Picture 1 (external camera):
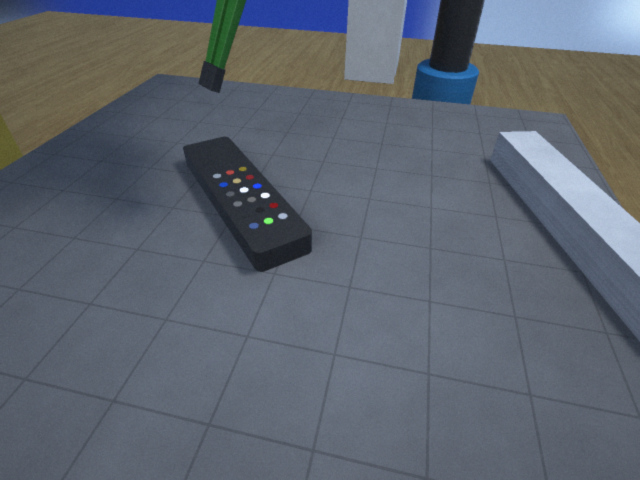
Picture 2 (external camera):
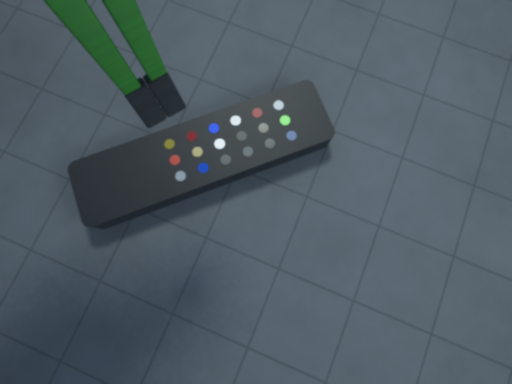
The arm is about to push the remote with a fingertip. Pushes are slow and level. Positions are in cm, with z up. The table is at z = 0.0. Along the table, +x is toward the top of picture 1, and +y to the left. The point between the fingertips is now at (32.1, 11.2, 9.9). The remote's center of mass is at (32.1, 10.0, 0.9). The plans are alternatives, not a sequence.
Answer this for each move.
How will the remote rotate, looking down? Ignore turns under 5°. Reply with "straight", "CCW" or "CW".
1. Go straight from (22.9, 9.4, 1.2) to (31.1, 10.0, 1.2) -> CCW
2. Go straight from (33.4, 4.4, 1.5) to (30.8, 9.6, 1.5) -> CW
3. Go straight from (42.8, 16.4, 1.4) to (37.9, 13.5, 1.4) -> straight
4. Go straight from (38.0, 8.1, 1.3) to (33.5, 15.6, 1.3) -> CCW
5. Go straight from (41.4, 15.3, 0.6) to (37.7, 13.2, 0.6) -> straight
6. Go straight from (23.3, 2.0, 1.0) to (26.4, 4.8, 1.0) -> straight
